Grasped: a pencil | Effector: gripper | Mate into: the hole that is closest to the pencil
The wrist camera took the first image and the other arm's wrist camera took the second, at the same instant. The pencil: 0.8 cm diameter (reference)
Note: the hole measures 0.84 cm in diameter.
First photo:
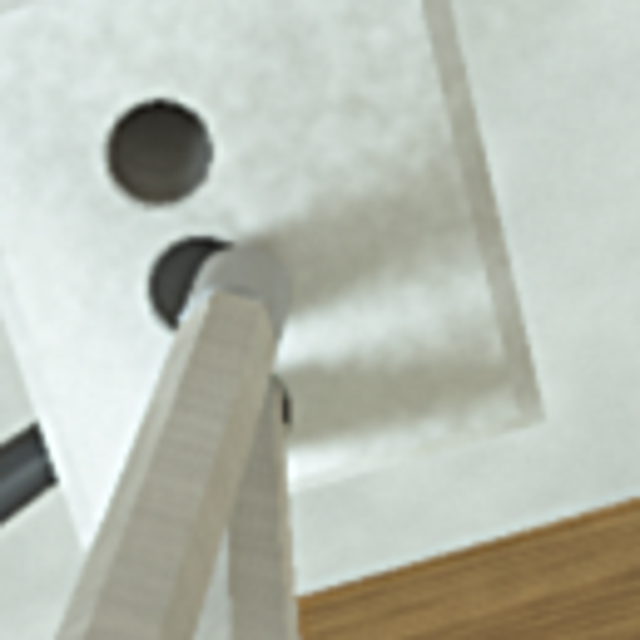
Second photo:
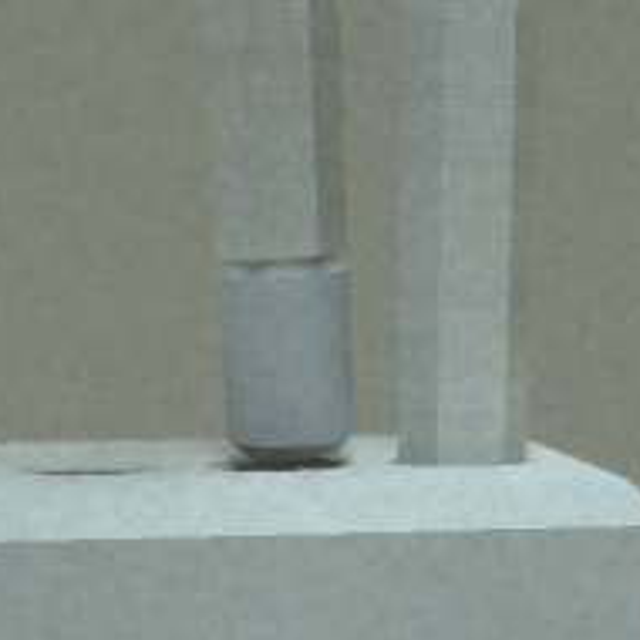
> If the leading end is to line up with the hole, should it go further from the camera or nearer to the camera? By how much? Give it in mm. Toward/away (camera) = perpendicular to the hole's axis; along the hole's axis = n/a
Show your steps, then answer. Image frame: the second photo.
The second photo: leading end at [291, 450], hole at [278, 464]
The first photo: leading end at [245, 289], hole at [200, 288]
Let g be the gap along the axis, d the offset away from the second photo's camera, and s the offset to the right in the second photo
s ≈ 0.8 mm
In the second photo it looks 0.8 mm out along the axis: 1.0 g + 0.08 d = 0.8
In the first photo it looks 3.6 mm across the axis (right is positive): 0.97 d + 0.23 s = 3.6
Solving: g = 0.5 mm, d = 3.5 mm
So: nearer, 3.5 mm
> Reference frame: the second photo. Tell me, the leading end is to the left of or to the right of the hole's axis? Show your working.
Leading end at [291, 450], hole at [278, 464]
Gap along the axis ≈ 0.5 mm
Pushed straight in, it lands at [292, 459]
Its miss has a component of 13.4 px to the right
Scale that way ≈ 15.98 px/mm
Offset = 13.4 / 15.98 = 0.8 mm
So: right
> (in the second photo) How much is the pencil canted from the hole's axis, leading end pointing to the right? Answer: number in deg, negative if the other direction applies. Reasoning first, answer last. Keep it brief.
Leading end at [291, 450]
20 mm back along its center line: [273, 93]
If it were straight, that would be at [285, 94]
The difference has a component of 12.4 px to the left
At about 17.16 px/mm, that's 12.4 / 17.16 = 0.7 mm
Its rear end leans asin(0.7 / 20) = 2° that way, so its leading end points to the right
So: 2
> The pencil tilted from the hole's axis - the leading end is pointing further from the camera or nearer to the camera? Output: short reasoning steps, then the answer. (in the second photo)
If it were straight, the pencil would be seen about 86° from end-on
It's seen about 79° from end-on
Its rear end leans 86 - 79 = 7° nearer to the camera, so its leading end points further from the camera
So: further
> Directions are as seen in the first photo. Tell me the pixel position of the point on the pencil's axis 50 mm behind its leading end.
[158, 540]
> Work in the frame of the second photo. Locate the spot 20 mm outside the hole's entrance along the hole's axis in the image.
[271, 98]
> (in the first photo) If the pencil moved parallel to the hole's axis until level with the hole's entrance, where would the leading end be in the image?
[245, 287]
